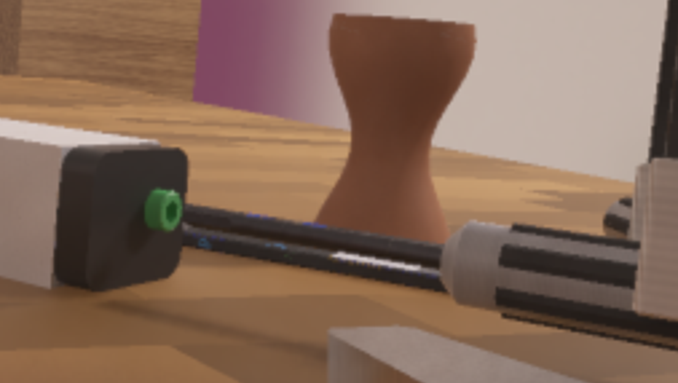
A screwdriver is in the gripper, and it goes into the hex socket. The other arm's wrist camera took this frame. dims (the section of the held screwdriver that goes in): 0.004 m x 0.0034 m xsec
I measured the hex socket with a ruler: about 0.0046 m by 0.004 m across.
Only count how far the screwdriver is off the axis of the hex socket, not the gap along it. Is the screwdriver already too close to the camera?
Yes

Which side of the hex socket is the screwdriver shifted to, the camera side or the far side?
The camera side, 1.6 mm.

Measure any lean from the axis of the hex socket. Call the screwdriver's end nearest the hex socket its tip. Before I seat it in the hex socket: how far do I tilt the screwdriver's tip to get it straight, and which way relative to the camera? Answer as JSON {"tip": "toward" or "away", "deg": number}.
{"tip": "away", "deg": 4}
